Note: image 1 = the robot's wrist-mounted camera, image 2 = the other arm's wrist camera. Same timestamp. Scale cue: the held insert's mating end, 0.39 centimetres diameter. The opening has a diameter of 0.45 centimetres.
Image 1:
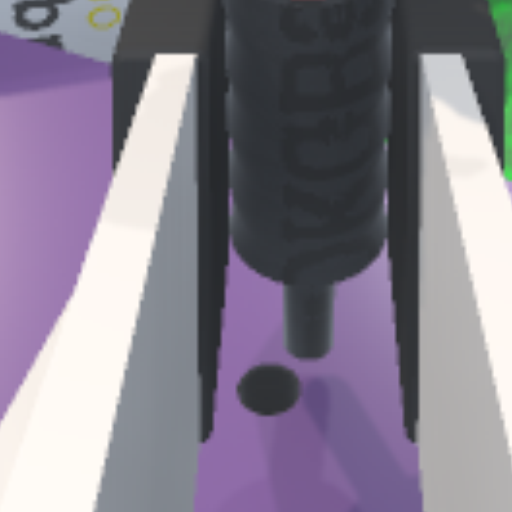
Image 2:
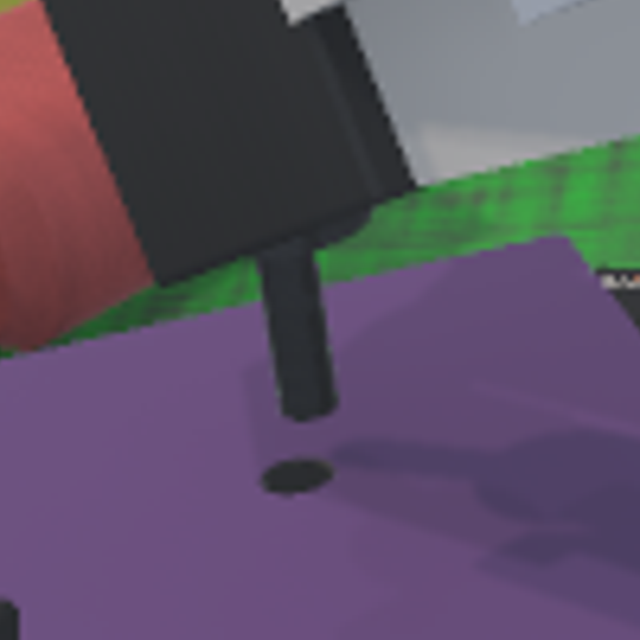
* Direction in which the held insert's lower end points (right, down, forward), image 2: [0.08, 0.89, 0.44]
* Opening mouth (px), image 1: (269,389)
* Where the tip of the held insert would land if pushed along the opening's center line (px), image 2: (316,446)
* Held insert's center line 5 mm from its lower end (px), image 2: (298,339)
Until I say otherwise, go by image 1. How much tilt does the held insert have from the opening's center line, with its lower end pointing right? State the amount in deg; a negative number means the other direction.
-1
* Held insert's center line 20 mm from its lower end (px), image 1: (308,160)
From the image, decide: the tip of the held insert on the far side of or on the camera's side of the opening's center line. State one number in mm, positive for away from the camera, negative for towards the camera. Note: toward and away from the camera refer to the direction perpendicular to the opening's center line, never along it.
2.1
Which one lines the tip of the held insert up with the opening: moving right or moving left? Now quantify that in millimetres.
3.2 mm left
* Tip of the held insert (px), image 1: (308,341)
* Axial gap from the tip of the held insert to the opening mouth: 2.9 mm
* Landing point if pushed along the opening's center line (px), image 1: (309,364)
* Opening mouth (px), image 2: (297,475)
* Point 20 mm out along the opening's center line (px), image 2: (246,192)
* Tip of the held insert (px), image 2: (309,408)
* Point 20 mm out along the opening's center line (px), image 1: (259,213)
